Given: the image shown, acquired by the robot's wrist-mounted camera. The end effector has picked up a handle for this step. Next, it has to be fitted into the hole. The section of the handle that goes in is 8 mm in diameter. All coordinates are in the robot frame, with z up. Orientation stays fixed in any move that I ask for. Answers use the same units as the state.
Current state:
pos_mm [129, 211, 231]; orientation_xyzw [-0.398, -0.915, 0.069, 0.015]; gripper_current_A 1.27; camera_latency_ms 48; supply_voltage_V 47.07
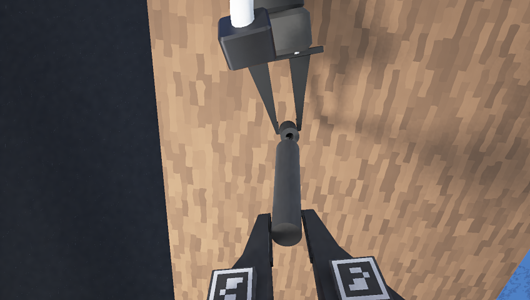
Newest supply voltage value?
47.07 V
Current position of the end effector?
[129, 211, 231]
